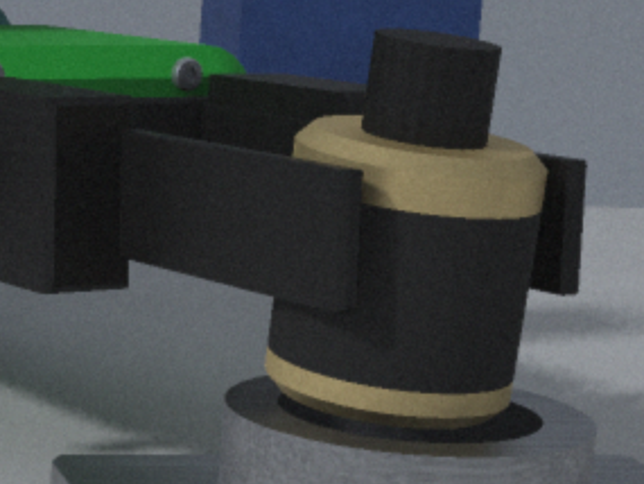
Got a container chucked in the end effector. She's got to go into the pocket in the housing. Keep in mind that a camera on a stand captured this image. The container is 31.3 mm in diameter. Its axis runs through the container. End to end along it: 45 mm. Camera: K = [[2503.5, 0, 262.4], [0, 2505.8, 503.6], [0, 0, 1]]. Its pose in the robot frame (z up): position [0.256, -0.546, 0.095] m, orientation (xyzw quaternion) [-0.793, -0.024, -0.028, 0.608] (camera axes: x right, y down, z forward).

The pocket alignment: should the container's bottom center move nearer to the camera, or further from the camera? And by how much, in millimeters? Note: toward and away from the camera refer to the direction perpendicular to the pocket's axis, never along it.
1.7 mm nearer

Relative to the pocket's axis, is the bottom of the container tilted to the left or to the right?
Left

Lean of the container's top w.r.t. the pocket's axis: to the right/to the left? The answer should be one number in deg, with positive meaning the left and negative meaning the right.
-3

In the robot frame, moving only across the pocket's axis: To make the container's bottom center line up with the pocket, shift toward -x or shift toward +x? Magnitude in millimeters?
3.2 mm +x

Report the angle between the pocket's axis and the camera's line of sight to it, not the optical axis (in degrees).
77

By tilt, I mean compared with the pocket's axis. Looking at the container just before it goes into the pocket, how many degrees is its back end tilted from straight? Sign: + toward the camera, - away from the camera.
+2°

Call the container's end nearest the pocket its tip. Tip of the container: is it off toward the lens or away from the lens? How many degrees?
Away from the lens, 2°

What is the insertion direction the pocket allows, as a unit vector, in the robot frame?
[0.00, 0.00, -1.00]

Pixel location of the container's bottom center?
[385, 397]

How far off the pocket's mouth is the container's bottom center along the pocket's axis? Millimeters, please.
1.0 mm

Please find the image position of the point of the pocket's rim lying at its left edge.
[278, 398]

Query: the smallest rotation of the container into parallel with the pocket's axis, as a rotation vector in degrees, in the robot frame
[-2, -3, 0]

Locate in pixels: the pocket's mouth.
[410, 410]

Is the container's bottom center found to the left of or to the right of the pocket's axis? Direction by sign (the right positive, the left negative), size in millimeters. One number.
-3.3

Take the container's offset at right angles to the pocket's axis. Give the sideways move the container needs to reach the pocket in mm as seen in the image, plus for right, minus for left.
+3.3 mm

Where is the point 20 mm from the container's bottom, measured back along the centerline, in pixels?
[408, 242]

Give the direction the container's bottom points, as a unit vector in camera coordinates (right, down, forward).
[-0.13, 0.95, 0.29]

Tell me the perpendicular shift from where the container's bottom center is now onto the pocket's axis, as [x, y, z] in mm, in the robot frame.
[3.2, -1.9, 0.0]
